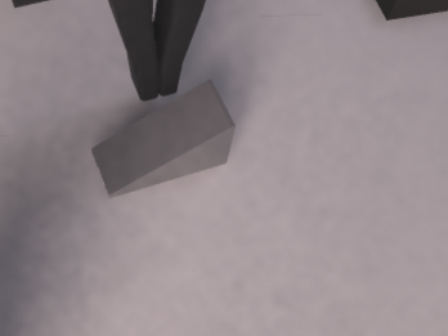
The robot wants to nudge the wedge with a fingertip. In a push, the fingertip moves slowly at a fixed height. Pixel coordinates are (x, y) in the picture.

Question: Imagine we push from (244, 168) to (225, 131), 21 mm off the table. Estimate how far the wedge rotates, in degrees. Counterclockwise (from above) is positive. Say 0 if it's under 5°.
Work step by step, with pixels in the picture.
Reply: In the picture, it goes mostly up.
The center of mass is at (175, 140). Projected to the push's height, it's at (176, 127).
The push's line passes right of the center of mass.
Pushing up, right of the center of mass, turns it counterclockwise.
Answer: 19
